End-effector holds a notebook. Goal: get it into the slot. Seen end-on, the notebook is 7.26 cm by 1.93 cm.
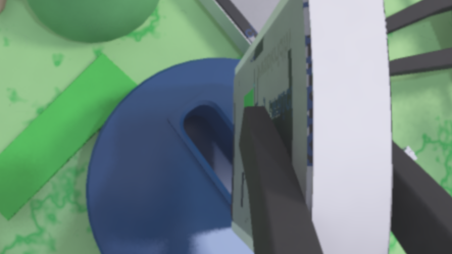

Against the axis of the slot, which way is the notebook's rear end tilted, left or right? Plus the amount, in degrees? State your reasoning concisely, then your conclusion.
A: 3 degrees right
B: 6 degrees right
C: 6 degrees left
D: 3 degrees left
Tip at [253, 147]
50 mm back along its center line: [278, 142]
If it were straight, that would be at [291, 126]
The difference has a component of 13.7 px left
At about 2.71 px/mm, that's 13.7 / 2.71 = 5.1 mm
Its rear end leans asin(5.1 / 50) = 6° that way, so its tip points right
Answer: C
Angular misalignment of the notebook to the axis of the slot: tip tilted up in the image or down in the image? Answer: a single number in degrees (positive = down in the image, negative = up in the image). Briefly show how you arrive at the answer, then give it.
Tip at [253, 147]
50 mm back along its center line: [278, 142]
If it were straight, that would be at [291, 126]
The difference has a component of 15.1 px down in the image
At about 2.89 px/mm, that's 15.1 / 2.89 = 5.2 mm
Its rear end leans asin(5.2 / 50) = 6° that way, so its tip points up in the image
Answer: -6
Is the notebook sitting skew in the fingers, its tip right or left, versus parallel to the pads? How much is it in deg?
right, 6 degrees
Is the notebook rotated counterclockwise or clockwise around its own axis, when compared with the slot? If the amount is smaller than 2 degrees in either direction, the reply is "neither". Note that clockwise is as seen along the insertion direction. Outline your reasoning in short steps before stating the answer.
Across its tip, its midline runs from [250, 228] to [253, 67]
Matched to the slot, that would run from [299, 211] to [205, 83]
So it's rolled about 38° clockwise
Answer: clockwise
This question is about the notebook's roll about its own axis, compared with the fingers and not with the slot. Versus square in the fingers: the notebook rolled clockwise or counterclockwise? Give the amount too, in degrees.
clockwise, 3 degrees
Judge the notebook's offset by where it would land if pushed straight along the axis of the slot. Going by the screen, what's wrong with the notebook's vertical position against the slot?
It's high
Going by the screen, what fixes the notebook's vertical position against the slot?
Bring it lower
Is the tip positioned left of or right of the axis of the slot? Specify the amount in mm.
right, 0.7 mm
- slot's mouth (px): [235, 166]
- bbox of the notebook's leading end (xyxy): [232, 67, 272, 228]
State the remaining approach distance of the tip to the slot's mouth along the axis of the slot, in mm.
Unclear from nearly end-on: probably 14 to 40 mm. A look from the side would settle it.
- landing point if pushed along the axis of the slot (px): [236, 157]
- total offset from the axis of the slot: 4.8 mm
